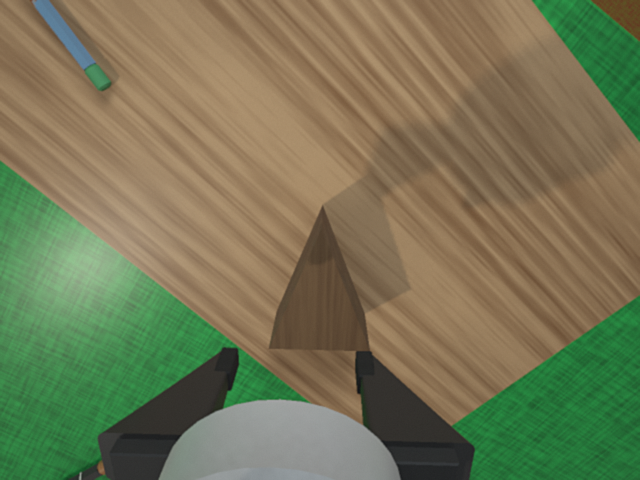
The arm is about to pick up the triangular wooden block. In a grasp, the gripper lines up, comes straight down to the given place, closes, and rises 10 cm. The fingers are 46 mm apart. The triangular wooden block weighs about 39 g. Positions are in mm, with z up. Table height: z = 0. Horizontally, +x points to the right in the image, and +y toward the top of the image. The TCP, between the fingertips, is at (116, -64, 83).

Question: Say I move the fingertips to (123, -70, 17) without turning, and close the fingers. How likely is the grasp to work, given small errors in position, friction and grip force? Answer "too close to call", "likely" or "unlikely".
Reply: likely
